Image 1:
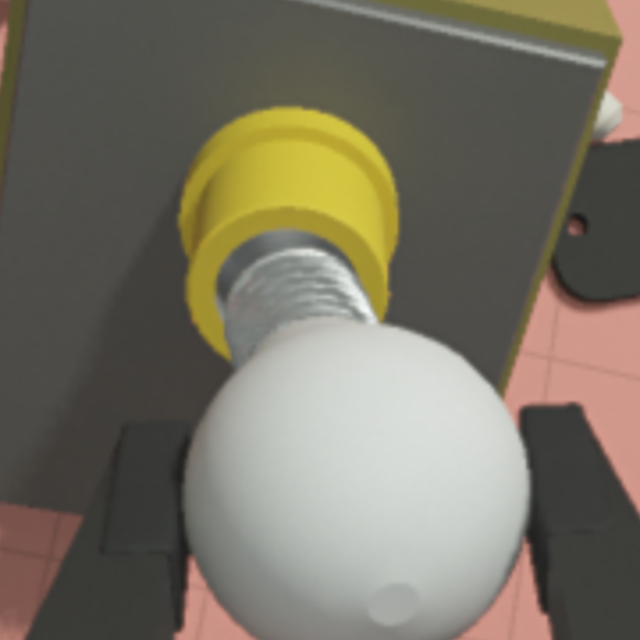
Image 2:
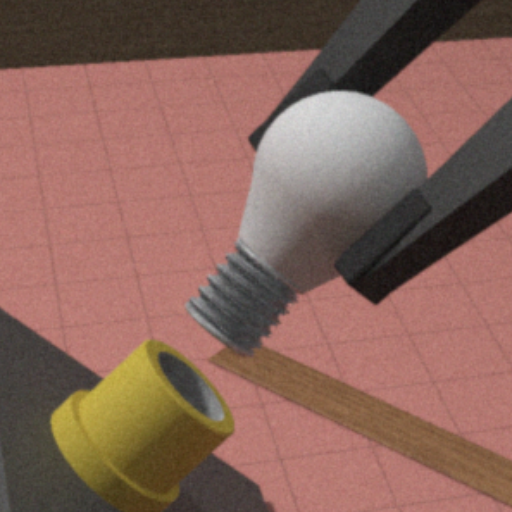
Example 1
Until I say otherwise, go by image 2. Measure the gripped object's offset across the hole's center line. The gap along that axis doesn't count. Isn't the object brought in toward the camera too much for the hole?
Yes
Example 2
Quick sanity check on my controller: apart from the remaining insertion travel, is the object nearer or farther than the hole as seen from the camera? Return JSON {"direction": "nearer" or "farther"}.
{"direction": "nearer"}
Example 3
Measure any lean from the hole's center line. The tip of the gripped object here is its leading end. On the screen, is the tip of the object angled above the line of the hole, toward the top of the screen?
No
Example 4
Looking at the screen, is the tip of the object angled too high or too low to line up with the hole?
Too low
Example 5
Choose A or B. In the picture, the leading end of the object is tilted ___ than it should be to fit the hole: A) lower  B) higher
A
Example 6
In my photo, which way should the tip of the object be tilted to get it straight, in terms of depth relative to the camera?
Away from the camera
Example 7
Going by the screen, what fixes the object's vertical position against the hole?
Bring it lower
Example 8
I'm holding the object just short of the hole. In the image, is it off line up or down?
up
